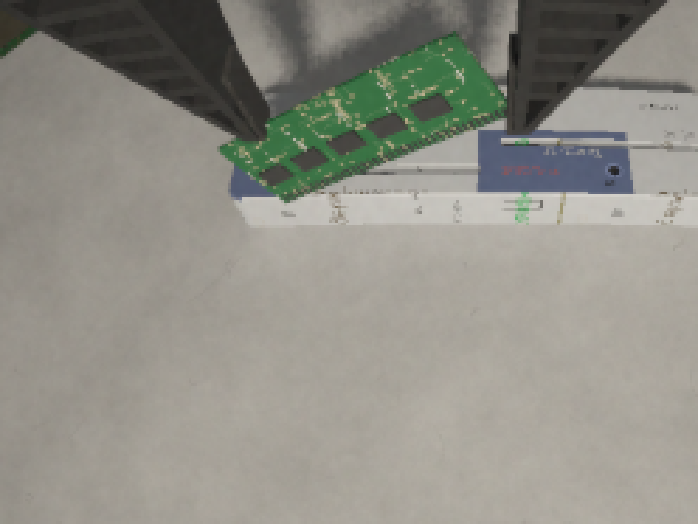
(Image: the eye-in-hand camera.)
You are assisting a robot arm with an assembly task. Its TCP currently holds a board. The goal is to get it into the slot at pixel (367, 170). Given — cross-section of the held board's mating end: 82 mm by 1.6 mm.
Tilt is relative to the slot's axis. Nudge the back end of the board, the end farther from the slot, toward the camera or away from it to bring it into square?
Toward the camera
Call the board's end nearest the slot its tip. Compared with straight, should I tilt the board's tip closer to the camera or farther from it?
Farther from the camera.
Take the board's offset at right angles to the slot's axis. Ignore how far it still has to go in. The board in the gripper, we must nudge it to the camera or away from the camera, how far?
Away from the camera, 32.5 mm.
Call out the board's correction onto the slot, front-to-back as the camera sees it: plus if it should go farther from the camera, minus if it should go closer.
+32.5 mm
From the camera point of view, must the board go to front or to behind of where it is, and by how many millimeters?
To behind, 32.5 mm
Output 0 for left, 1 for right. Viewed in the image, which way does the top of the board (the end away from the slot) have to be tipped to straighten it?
1
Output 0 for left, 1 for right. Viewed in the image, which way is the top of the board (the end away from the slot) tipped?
0
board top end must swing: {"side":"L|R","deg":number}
{"side":"R","deg":27}
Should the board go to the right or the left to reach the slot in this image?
The left
